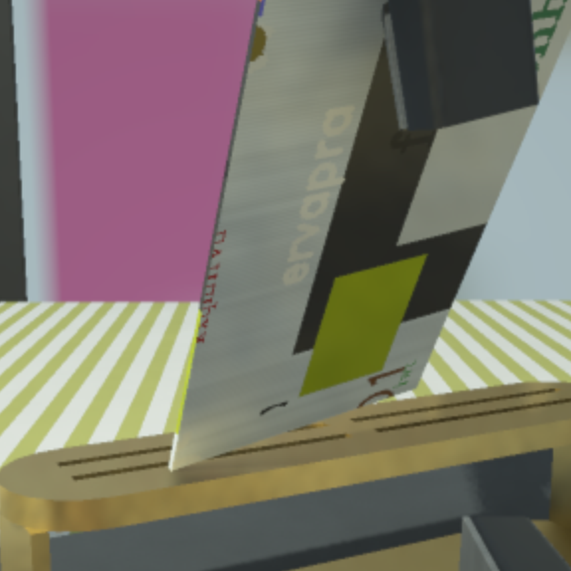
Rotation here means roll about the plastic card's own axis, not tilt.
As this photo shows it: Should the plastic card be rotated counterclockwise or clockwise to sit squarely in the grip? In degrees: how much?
Clockwise, 14 deg
